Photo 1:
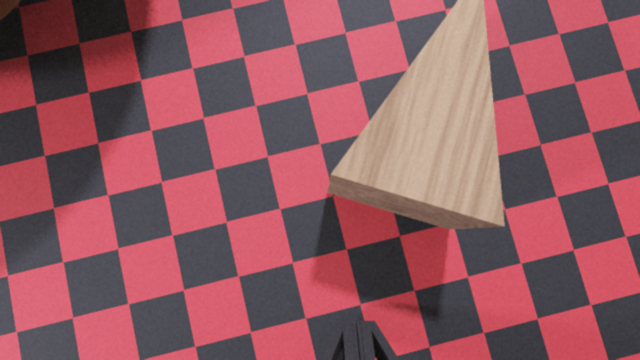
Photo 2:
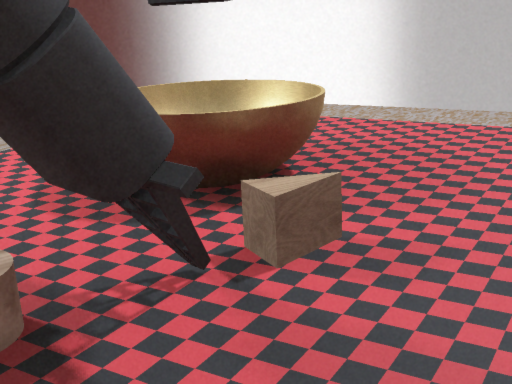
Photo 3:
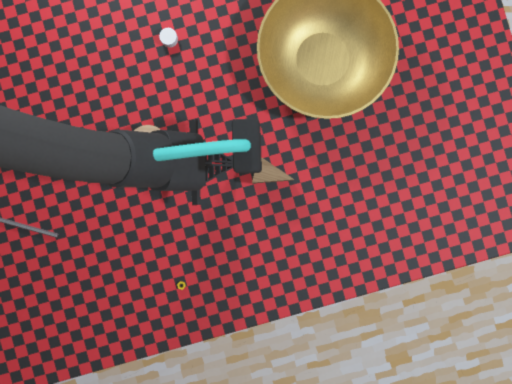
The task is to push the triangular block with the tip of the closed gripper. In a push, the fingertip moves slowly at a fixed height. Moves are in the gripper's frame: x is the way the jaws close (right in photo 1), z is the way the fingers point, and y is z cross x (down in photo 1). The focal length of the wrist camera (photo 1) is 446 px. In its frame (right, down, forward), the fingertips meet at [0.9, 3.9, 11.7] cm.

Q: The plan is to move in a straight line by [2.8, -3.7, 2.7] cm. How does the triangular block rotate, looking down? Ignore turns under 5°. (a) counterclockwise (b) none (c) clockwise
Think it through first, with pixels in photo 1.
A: The push goes from [355, 328] to [453, 155].
In photo 1, it goes mostly up.
The center of mass is at [418, 139]. Projected to the push's height, it's at [407, 150].
The push's line passes right of the center of mass.
Pushing up, right of the center of mass, turns it counterclockwise.
Answer: a

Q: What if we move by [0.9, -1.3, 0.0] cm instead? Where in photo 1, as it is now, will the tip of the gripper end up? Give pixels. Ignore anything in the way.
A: [392, 292]
